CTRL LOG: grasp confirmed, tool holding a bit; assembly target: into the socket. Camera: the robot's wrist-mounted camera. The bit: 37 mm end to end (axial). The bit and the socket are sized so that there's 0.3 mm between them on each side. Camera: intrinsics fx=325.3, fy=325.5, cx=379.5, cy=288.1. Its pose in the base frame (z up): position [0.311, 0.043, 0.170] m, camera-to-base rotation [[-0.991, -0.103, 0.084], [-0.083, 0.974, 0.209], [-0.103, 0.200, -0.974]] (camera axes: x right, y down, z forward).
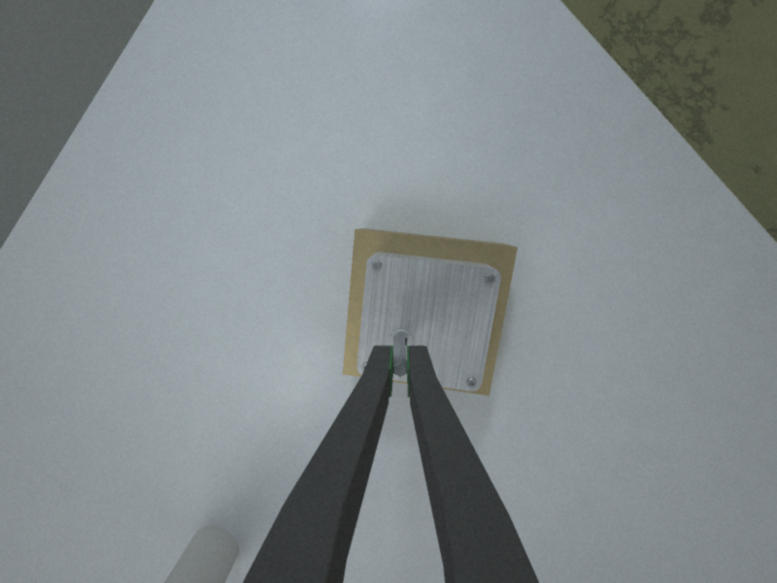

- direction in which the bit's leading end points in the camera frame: [0.04, -0.20, 0.98]

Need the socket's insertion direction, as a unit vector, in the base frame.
[0.00, 0.00, -1.00]
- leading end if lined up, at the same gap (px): (401, 341)

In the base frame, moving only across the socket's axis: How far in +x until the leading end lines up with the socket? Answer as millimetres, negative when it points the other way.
-1.1
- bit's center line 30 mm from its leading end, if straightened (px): (395, 363)

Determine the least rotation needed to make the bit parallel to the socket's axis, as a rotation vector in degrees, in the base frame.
[0, 3, 0]

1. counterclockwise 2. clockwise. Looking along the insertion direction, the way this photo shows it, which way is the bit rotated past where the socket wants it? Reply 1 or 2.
1

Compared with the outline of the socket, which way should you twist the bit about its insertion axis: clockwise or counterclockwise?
Twist it clockwise.

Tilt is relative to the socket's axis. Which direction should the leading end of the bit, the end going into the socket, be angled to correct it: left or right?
right

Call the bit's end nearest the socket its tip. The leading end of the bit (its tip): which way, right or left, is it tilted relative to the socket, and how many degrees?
Left, 3°
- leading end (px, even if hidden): (399, 339)

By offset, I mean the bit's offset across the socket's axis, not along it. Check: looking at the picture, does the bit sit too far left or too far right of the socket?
Too far left
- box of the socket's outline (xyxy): [394, 335, 407, 347]
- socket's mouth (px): (401, 341)
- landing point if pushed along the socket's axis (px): (399, 339)
